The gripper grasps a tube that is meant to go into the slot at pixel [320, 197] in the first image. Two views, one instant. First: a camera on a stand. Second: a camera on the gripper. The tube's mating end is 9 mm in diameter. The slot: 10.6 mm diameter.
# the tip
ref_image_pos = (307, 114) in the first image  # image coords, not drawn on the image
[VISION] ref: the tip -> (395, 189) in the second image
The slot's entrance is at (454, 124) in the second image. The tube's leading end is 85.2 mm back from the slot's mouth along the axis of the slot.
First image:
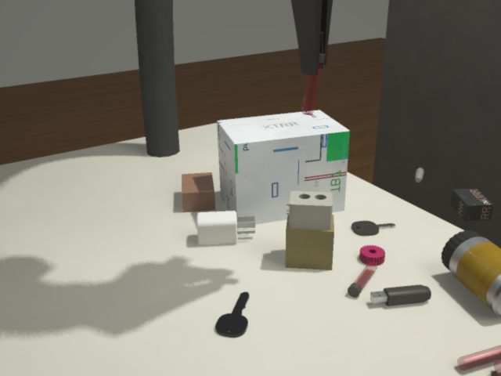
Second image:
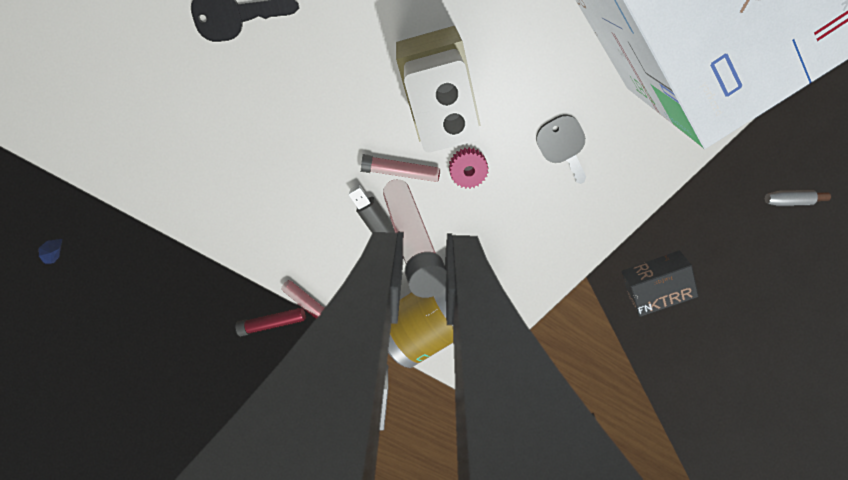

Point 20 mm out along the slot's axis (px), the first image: (321, 177)
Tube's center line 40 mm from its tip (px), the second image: (422, 264)
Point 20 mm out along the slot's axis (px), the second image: (458, 139)
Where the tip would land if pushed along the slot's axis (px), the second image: (396, 109)
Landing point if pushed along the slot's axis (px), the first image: (304, 208)
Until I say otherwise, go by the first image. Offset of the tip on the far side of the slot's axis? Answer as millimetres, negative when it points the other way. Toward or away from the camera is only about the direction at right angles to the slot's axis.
-24.2
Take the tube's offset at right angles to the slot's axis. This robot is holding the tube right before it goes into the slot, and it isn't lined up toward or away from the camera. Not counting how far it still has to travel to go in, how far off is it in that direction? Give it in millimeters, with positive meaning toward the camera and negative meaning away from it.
+24.2 mm
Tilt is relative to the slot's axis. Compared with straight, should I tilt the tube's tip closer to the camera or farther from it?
Farther from the camera.
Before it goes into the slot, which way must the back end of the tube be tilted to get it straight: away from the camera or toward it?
The back end must be tilted 9.0° toward the camera.
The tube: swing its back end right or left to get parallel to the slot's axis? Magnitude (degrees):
Left, 8.1°
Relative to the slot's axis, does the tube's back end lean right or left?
Right
